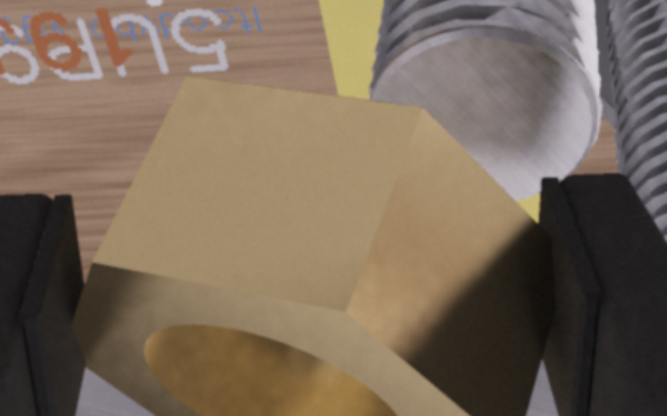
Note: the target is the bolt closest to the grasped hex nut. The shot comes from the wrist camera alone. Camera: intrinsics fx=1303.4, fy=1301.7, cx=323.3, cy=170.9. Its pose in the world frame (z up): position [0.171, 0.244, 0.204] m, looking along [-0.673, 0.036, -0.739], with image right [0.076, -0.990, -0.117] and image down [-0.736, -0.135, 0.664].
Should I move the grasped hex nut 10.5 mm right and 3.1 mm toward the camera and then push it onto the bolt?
No. Tilt the grasped hex nut's tail end 12 degrees right and 15 degrees toward the camera, pivoting on its leading end. Then make that move, and slide it straight on.
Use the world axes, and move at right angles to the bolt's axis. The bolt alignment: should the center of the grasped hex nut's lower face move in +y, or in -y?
-y
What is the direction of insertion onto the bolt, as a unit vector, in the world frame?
[0.00, 0.00, -1.00]
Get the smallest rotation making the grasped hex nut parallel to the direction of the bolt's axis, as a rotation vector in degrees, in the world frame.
[12, 15, 0]
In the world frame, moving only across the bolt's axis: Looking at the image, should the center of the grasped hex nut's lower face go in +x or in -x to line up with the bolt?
+x
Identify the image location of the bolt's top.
[482, 125]
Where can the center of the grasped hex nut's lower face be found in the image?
[346, 215]
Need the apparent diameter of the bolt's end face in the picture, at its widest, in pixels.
216 px
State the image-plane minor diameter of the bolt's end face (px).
165 px
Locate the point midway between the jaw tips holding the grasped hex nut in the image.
[309, 258]
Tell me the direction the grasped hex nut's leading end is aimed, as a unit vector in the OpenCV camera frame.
[0.33, -0.79, 0.52]
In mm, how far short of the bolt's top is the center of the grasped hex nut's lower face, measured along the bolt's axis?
9.3 mm
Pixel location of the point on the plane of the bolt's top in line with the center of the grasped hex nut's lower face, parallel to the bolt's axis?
[357, 141]
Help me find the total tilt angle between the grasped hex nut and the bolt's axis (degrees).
19 degrees
